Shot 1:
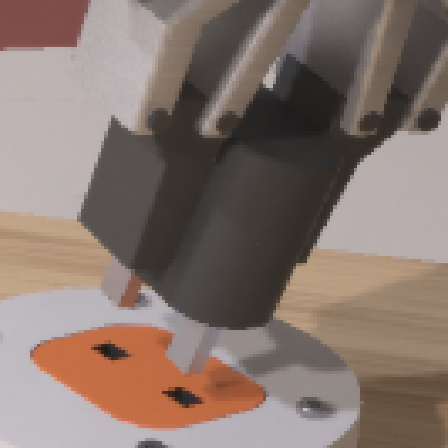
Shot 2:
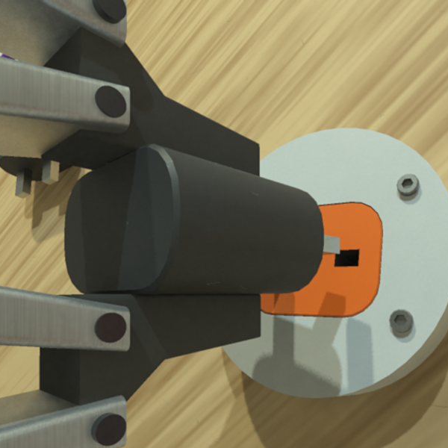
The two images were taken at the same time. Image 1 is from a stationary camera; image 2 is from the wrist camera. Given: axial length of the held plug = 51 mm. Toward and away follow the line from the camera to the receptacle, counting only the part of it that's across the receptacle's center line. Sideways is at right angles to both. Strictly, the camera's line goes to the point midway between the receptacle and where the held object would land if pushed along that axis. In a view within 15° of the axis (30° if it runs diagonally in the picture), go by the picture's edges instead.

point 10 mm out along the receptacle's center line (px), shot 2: (295, 249)
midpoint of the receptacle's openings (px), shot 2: (311, 259)
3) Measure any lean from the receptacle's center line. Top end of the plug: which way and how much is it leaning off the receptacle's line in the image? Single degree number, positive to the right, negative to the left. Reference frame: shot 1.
17°
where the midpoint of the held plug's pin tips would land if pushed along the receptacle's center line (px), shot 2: (311, 259)
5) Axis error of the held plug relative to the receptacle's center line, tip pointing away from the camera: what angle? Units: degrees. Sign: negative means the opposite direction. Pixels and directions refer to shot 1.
+3
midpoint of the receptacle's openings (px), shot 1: (146, 373)
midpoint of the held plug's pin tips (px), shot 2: (298, 250)
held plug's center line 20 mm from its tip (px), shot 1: (185, 246)
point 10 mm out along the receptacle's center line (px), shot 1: (149, 327)
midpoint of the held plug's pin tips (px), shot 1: (148, 332)
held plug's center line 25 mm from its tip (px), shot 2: (225, 241)
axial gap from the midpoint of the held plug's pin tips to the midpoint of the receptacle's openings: 8.9 mm
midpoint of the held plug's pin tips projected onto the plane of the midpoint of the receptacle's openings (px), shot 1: (145, 373)
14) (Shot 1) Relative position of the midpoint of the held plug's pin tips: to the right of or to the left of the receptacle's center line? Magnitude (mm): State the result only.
0.1 mm left
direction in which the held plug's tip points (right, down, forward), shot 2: [0.63, 0.01, 0.77]
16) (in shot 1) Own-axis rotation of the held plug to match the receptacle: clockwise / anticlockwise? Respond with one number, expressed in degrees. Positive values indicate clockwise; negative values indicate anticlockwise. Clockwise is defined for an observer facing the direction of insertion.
0
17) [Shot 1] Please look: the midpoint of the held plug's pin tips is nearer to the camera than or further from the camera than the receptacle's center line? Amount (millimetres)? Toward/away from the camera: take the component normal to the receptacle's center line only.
0.0 mm
